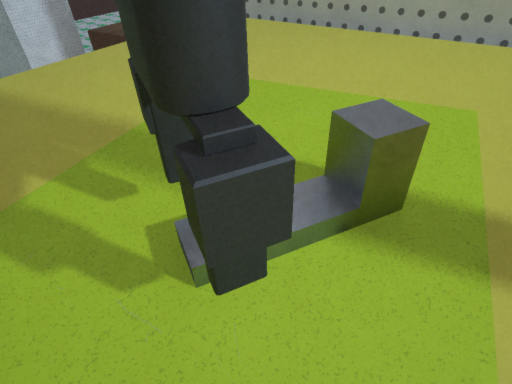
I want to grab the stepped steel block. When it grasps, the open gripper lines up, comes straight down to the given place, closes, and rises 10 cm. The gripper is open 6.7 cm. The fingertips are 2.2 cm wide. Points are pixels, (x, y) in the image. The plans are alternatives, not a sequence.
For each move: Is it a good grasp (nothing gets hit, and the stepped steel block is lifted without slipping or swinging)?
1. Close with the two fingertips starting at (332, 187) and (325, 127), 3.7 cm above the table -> No.
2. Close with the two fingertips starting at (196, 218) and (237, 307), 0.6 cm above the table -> No.
